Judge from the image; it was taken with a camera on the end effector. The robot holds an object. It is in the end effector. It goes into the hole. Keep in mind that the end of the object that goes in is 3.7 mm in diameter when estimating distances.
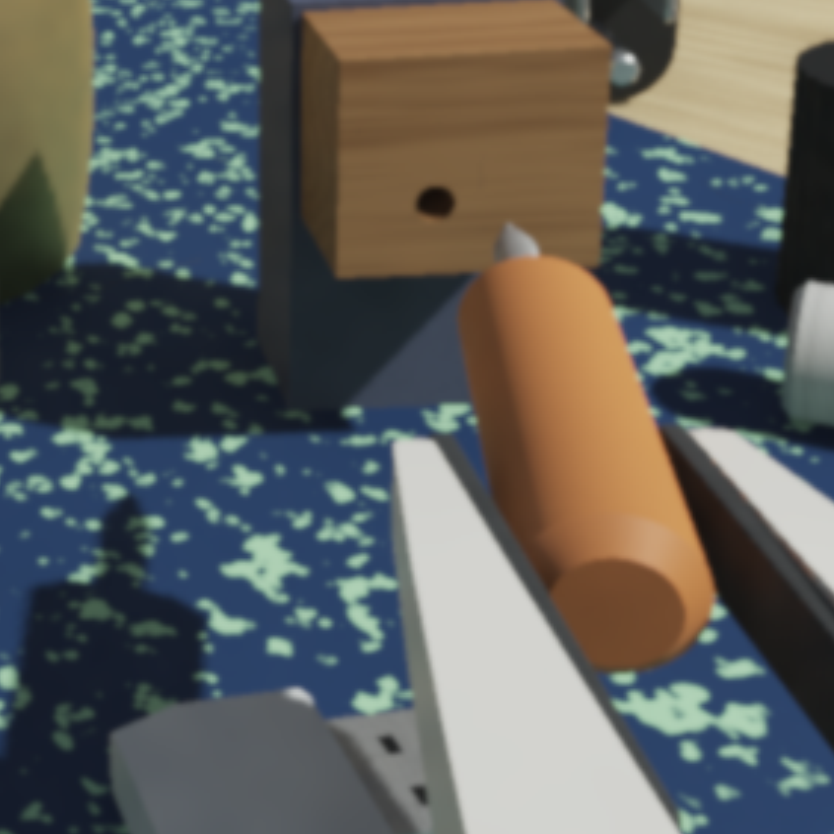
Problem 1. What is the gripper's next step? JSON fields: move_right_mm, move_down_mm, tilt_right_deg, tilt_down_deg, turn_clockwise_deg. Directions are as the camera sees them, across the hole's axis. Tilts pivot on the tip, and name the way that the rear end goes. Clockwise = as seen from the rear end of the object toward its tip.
{"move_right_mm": -1.2, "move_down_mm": 4.9, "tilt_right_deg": 12, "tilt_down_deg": -2, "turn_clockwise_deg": 0}
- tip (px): [507, 226]
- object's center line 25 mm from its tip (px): [542, 351]
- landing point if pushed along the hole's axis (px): [452, 159]
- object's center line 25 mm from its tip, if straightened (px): [610, 348]
